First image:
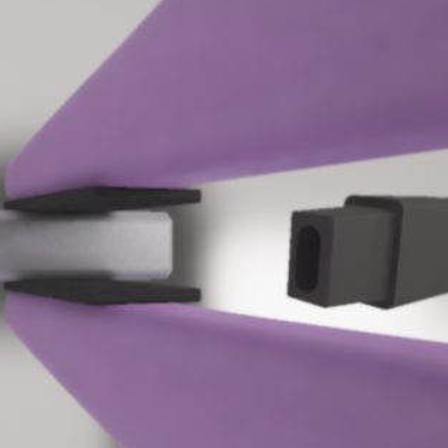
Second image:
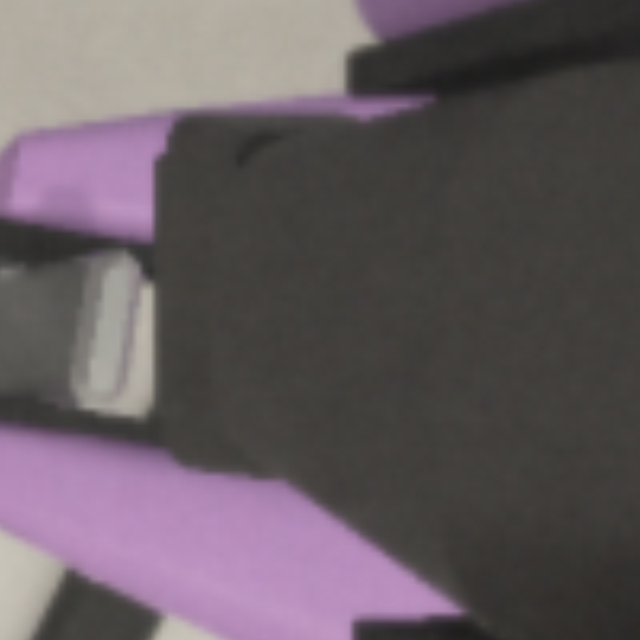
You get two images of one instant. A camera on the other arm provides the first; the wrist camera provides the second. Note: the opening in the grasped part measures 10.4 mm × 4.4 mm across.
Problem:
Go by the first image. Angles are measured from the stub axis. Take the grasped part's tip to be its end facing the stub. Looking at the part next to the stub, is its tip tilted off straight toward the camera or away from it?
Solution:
Its tip is tilted off toward the camera.
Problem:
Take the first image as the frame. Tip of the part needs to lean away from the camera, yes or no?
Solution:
Yes
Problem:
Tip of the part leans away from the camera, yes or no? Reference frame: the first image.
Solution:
No
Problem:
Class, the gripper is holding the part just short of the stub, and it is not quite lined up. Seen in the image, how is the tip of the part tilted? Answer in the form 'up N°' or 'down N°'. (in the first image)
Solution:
down 5°
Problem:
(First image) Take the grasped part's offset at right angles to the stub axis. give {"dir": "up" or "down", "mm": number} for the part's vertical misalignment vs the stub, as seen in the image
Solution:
{"dir": "down", "mm": 2.0}
